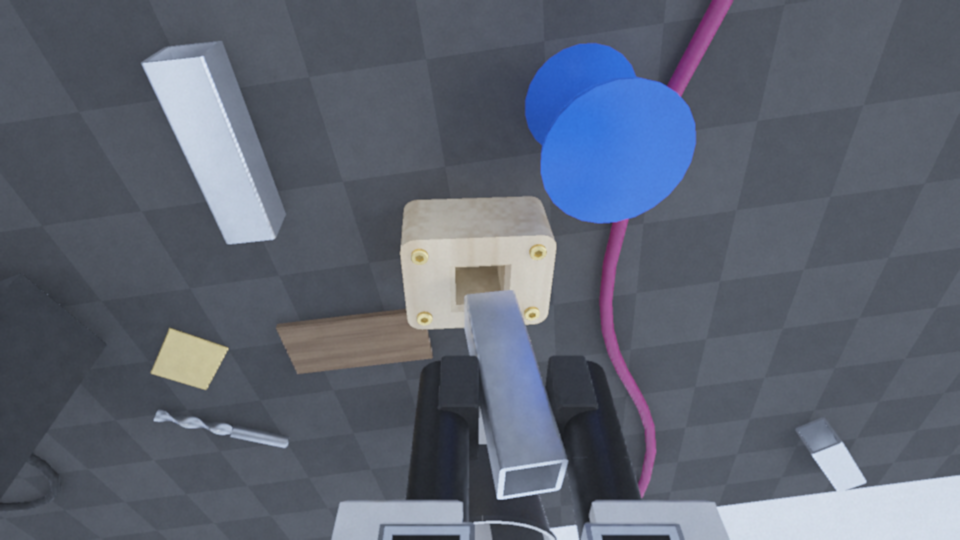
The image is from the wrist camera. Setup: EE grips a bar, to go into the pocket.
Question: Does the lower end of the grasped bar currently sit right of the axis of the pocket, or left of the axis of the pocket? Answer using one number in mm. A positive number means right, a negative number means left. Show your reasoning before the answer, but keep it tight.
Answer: Tip at x=489, y=309, pocket at x=480, y=289
Gap along the axis ≈ 9.8 mm
Pushed straight in, it lands at x=486, y=288
Its miss has a component of 5.9 px right
Scale that way ≈ 3.18 px/mm
Offset = 5.9 / 3.18 = 1.9 mm
Final answer: +1.9
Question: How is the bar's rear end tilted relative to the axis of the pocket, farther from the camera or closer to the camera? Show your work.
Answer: Tip at x=489, y=309
50 mm back along its center line: x=529, y=470
If it were straight, that would be at x=510, y=463
The difference has a component of 10.5 px farther from the camera
At about 2.41 px/mm, that's 10.5 / 2.41 = 4.4 mm
Its rear end leans asin(4.4 / 50) = 5° that way, so its tip points closer to the camera
Final answer: farther
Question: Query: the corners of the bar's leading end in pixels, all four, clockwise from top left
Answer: x=464, y=294, x=515, y=289, x=512, y=323, x=464, y=329
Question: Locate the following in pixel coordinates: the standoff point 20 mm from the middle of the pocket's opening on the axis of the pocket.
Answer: x=485, y=334
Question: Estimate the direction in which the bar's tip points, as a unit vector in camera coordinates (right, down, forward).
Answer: [-0.16, -0.67, 0.73]
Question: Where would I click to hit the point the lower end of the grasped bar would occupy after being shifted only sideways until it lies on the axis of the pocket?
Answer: x=482, y=310
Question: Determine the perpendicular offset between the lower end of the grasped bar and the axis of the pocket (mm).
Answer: 1.9 mm
